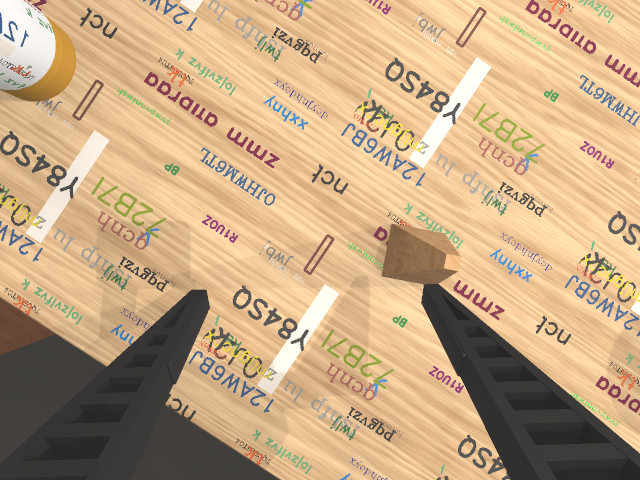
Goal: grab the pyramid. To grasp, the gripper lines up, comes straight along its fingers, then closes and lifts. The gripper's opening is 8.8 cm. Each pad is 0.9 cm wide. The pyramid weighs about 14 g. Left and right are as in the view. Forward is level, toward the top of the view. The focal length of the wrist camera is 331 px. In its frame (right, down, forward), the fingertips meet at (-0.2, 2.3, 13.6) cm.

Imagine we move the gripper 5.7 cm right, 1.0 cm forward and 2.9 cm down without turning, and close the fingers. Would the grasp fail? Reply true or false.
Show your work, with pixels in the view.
Open fingertips: (340, 268) and (515, 264)
Their height above the table: 2.7 cm
Way in: clear.
The fingers overlap it by 1.6 cm from their tips.
Width at the pads: 2.0 cm
Once gripped, the pads press on it about 15° from head-on.
Weight: about 14 g
Center of mass: (422, 256)
The pads can hold that.
Answer: false
